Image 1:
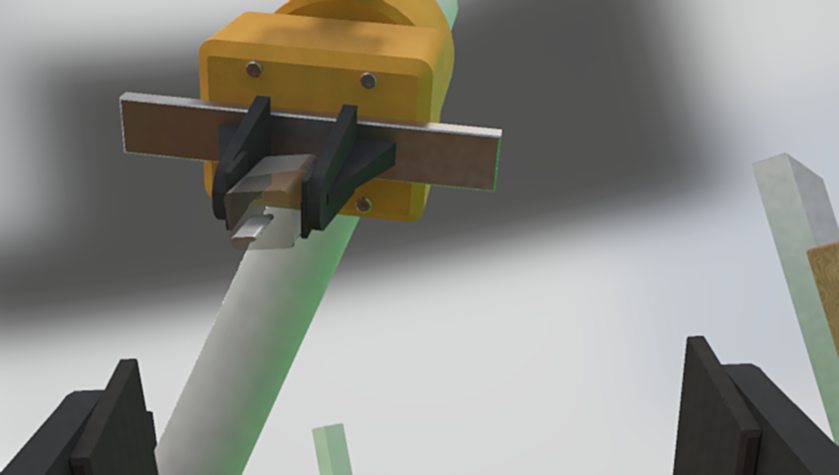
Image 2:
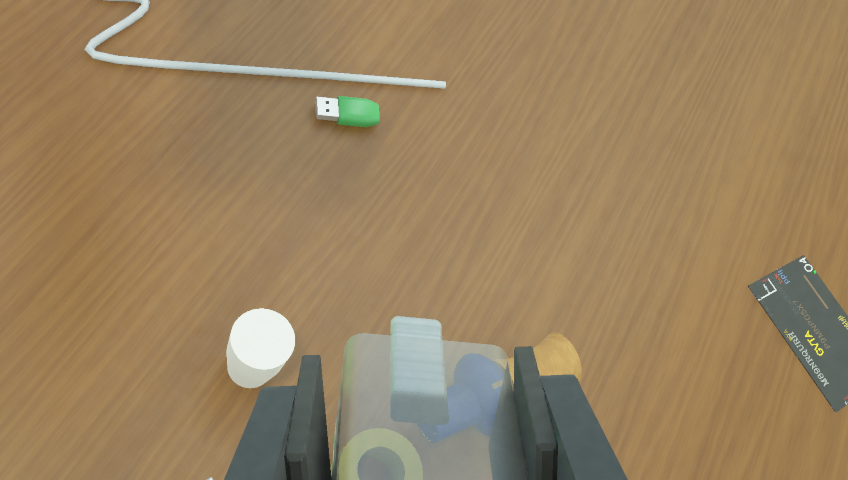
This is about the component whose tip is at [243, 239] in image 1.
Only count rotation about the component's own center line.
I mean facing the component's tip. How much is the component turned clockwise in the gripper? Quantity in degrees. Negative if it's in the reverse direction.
-9.4

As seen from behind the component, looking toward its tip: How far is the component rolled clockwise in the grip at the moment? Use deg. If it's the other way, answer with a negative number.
9.4

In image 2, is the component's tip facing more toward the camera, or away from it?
Away

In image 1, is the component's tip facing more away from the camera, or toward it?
Toward

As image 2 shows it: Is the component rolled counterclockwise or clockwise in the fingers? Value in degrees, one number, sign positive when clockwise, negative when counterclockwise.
9.4
